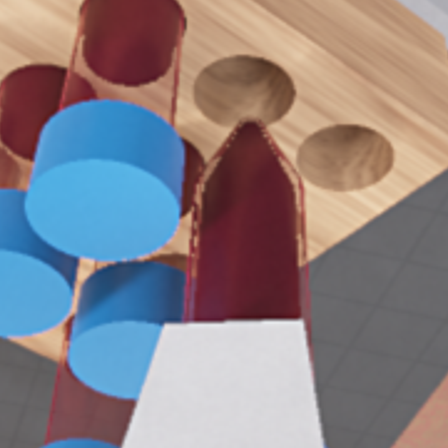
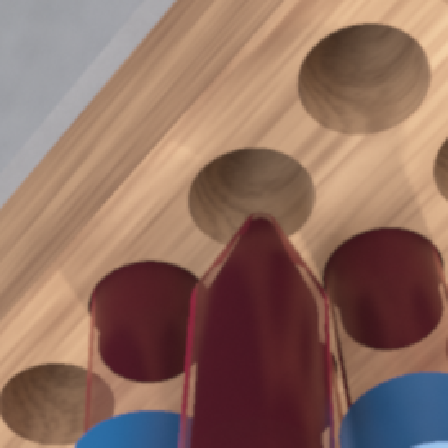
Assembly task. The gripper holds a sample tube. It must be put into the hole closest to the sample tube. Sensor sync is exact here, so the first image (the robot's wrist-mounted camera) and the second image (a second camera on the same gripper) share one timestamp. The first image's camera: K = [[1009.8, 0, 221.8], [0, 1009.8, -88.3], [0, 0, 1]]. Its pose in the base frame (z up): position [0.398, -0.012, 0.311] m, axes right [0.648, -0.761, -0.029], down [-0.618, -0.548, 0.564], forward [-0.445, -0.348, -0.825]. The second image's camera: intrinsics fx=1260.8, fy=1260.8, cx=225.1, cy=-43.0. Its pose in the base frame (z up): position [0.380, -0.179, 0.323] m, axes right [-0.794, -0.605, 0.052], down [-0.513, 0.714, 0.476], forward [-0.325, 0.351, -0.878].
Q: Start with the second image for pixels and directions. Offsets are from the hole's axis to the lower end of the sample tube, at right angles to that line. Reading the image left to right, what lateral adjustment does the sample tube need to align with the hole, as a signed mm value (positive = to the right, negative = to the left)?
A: -0.9 mm
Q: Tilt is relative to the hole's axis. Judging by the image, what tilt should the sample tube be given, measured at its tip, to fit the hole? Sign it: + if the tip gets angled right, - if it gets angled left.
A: -5°
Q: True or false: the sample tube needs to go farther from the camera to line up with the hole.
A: True
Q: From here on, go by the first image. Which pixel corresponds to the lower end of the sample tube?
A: x=250, y=125
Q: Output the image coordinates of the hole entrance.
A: x=243, y=93
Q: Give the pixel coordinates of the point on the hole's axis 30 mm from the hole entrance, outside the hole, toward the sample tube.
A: x=241, y=235
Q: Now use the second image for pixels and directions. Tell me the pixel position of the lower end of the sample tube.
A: x=260, y=224
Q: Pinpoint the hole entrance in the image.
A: x=251, y=199
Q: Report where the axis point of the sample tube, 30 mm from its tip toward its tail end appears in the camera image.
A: x=257, y=398
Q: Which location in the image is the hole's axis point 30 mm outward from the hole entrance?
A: x=269, y=359
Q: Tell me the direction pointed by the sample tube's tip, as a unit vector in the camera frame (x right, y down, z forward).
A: [0.04, -0.49, 0.87]
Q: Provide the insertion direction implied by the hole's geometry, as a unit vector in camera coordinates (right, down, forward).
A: [-0.05, -0.48, 0.88]
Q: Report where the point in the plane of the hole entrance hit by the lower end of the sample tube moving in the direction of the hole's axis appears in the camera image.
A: x=257, y=192
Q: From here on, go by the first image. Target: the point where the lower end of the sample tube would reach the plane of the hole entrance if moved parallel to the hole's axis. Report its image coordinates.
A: x=250, y=97
